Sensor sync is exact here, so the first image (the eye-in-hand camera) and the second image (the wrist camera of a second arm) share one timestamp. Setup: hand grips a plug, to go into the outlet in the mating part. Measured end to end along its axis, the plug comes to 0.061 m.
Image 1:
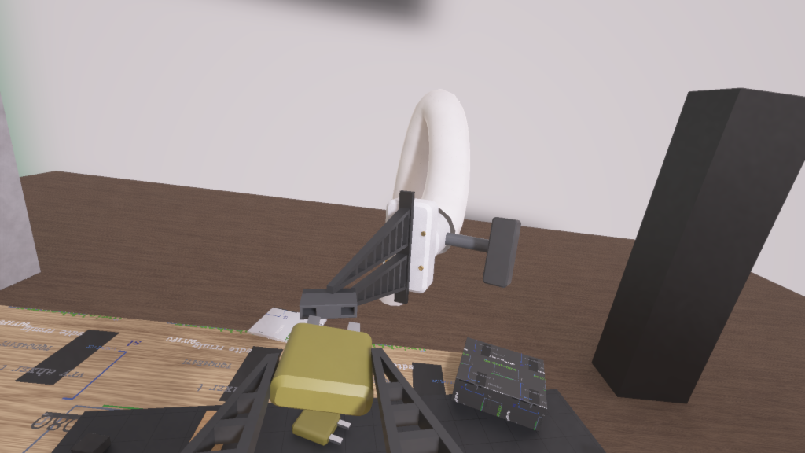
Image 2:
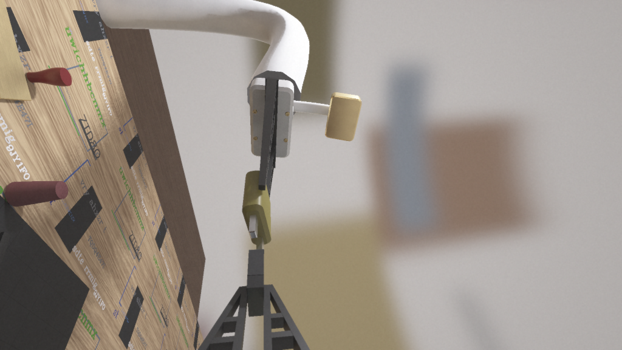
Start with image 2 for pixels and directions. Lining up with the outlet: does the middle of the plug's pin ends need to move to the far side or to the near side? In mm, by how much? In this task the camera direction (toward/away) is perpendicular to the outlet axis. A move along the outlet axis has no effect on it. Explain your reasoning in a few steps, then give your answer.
Image 2: tip at (256, 246), outlet at (256, 265)
Image 1: tip at (334, 322), outlet at (328, 312)
Let g be the gap along the axis, d the offset away from image 2's camera, and s the offset to the right in image 2
s ≈ -0.5 mm
In image 2 it looks 11.4 mm out along the axis: 0.84 g - 0.54 d = 11.4
In image 1 it looks 3.4 mm across the axis (right is positive): -1.0 d - 0.08 s = 3.4
Solving: g = 11.4 mm, d = -3.4 mm
Answer: far side, 3.4 mm
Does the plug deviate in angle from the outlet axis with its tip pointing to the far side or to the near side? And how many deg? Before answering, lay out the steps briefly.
Tip at (256, 246)
50 mm back along its center line: (258, 197)
If it were straight, that would be at (258, 193)
The difference has a component of 3.2 px to the far side
At about 0.91 px/mm, that's 3.2 / 0.91 = 3.5 mm
Its tail end leans asin(3.5 / 50) = 4° that way, so its tip points to the near side
Answer: near side, 4°
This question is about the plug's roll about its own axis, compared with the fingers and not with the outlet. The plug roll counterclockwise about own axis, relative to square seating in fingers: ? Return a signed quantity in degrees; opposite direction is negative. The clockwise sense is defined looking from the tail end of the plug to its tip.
-11
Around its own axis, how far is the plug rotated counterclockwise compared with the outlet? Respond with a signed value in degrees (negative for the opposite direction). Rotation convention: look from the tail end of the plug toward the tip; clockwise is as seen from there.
-11
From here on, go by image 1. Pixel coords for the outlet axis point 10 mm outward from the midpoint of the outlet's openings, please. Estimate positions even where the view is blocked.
(328, 320)
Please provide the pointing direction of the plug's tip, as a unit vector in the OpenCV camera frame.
[-0.11, -0.23, 0.97]
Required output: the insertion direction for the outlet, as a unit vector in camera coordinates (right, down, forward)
[-0.18, -0.24, 0.96]
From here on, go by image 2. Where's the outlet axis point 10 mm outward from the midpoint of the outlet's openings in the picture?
(257, 251)
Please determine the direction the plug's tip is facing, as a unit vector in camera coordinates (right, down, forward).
[0.13, 0.58, -0.81]
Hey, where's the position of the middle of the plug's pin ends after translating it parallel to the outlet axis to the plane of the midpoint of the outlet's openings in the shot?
(256, 261)
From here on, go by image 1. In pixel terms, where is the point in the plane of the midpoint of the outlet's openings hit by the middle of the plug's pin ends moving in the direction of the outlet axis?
(334, 312)
